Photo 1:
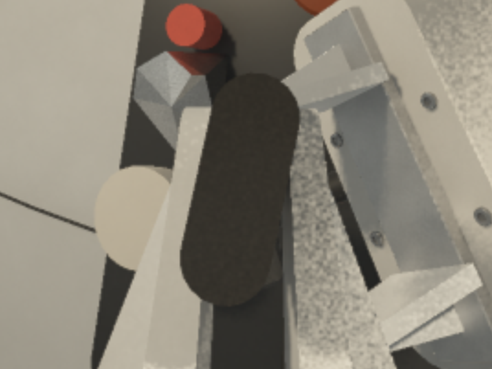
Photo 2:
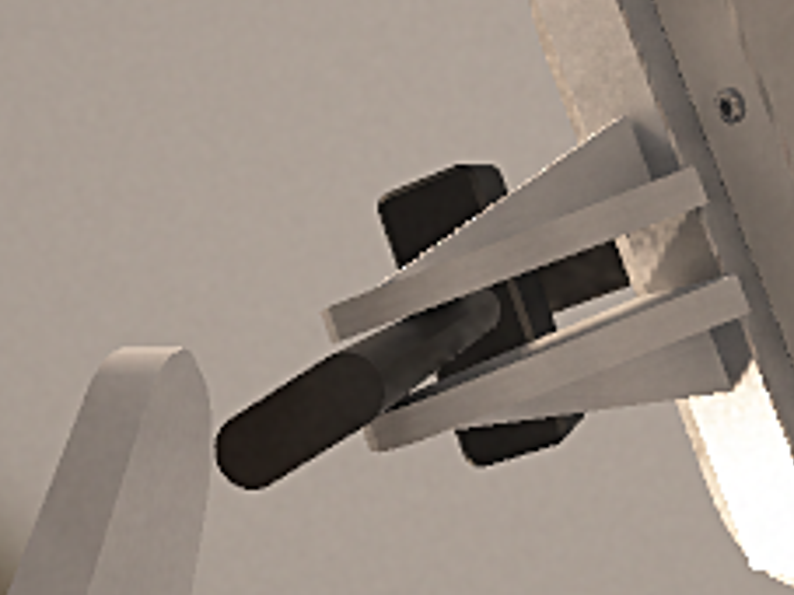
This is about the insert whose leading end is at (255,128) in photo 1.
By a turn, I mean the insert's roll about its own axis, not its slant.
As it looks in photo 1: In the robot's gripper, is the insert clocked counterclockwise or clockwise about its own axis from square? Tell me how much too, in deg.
Clockwise, 11.5°
